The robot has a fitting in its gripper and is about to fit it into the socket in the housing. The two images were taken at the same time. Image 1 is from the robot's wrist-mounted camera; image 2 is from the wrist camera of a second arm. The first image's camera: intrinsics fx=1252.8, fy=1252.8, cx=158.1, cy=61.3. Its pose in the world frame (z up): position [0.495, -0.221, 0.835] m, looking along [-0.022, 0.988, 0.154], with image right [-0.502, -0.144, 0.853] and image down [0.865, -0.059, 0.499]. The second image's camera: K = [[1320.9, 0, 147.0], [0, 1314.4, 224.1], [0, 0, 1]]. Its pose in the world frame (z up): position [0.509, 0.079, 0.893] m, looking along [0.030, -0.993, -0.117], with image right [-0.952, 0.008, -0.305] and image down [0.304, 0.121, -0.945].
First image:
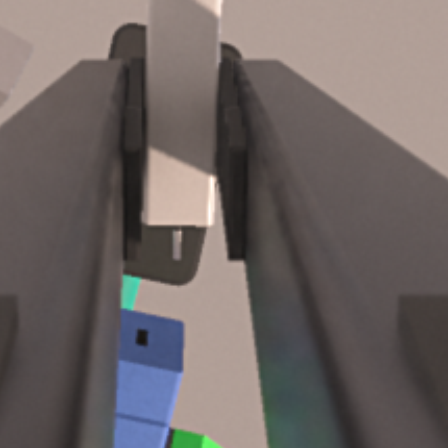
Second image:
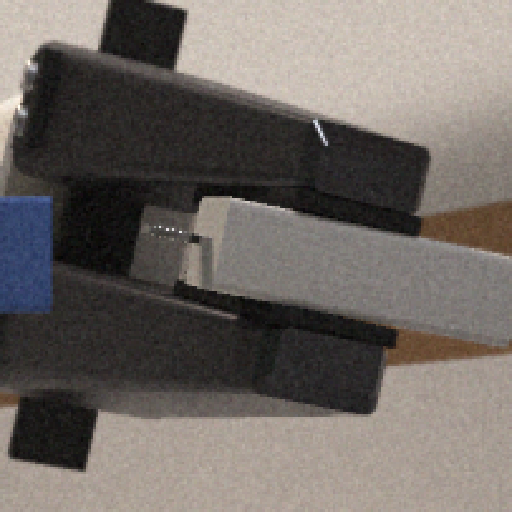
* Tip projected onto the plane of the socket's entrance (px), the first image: (161, 315)
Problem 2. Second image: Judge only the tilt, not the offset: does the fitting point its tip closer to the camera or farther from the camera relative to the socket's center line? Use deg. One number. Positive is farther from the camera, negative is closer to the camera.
1
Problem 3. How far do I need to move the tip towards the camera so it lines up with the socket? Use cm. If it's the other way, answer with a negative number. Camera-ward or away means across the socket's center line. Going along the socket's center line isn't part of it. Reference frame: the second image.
-0.77
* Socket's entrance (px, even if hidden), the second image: (40, 253)
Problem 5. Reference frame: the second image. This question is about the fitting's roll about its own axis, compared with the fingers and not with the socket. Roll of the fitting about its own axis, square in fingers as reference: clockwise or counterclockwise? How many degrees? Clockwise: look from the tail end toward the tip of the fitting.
Can't tell exactly from this view: somewhere between 9° clockwise and 21° counterclockwise. I'd look again from closer, or from another side.
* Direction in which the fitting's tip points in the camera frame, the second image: [-0.96, -0.20, -0.22]
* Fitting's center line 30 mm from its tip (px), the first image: (182, 42)
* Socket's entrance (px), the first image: (142, 337)
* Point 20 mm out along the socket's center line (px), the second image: (223, 252)
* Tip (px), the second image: (146, 229)
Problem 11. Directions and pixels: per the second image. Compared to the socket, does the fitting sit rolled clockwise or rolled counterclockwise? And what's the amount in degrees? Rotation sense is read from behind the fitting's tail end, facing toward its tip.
Can't tell exactly from this view: somewhere between 3° clockwise and 27° counterclockwise. I'd look again from closer, or from another side.
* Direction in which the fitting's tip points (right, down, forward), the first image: [-0.02, 0.97, 0.25]
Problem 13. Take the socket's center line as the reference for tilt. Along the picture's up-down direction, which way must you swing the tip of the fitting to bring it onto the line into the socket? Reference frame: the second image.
Downward
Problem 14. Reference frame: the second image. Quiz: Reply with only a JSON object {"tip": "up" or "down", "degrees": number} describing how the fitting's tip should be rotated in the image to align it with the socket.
{"tip": "down", "degrees": 11}
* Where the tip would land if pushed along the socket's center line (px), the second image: (52, 229)
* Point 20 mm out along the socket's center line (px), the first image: (174, 201)
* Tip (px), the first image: (176, 254)
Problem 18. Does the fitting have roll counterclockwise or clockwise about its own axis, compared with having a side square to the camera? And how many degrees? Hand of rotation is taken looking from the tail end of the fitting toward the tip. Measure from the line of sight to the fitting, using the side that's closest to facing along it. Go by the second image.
Hard to tell from this view: probably between 24° clockwise and 6° counterclockwise. I'd look again from closer, or from another side.
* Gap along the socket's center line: 0.95 cm
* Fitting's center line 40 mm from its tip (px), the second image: (502, 301)
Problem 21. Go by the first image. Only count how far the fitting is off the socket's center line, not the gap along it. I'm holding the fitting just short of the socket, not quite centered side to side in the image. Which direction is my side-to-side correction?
Leftward.
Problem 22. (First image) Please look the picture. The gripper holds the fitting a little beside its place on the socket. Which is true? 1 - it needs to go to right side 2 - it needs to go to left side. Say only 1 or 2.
2
